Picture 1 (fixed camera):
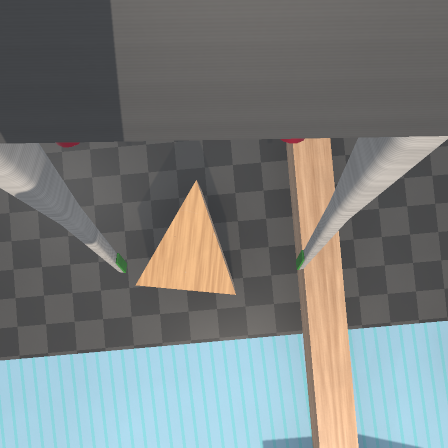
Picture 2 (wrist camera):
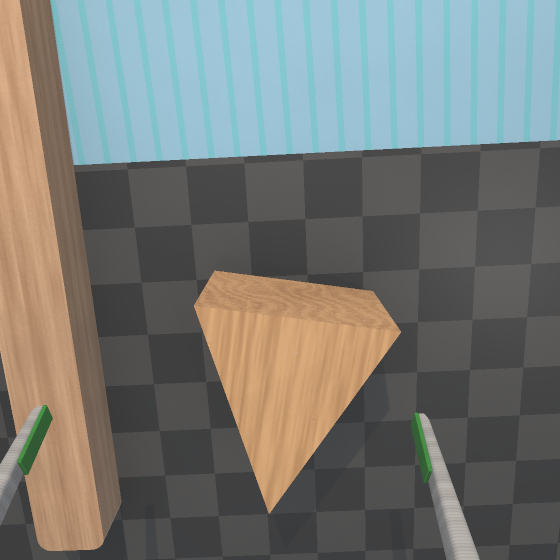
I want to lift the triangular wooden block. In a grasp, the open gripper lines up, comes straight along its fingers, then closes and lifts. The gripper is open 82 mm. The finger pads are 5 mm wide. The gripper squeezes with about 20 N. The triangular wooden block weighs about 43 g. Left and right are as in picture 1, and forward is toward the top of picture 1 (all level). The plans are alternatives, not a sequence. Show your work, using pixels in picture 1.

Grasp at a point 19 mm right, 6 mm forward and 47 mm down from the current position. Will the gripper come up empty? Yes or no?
Open fingertips: (179, 249) and (310, 247)
Their height above the table: 19 mm
Way in: a finger hits the triangular wooden block at (173, 229).
Answer: Yes

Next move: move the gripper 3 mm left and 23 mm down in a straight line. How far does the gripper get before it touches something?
Path of the gripper's tip: (211, 266) to (207, 263)
Height above the table: 66 mm to 43 mm
Nothing is in the way.
Answer: All the way
